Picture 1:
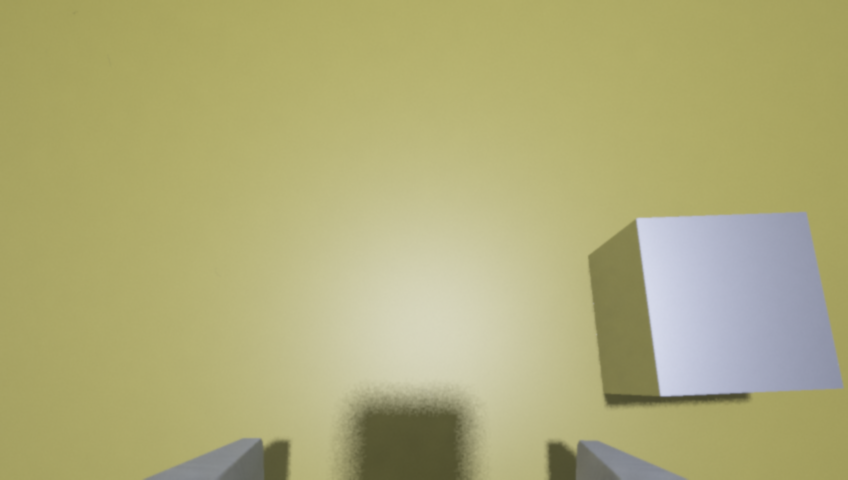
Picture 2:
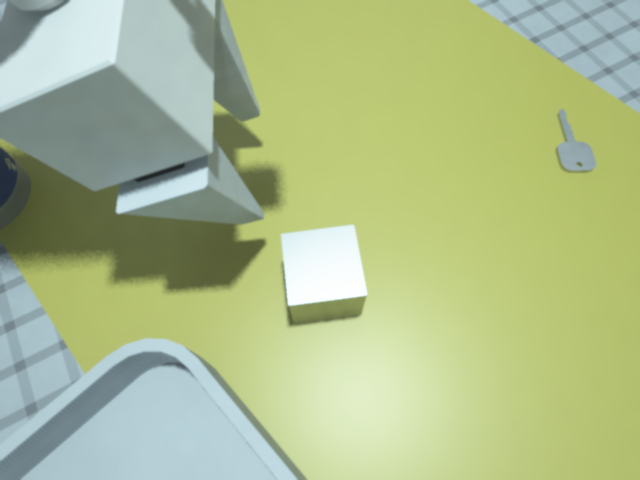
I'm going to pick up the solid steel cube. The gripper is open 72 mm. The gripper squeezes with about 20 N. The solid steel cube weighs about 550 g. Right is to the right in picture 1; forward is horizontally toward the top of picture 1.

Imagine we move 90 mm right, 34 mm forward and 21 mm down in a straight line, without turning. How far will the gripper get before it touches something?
About 30 mm
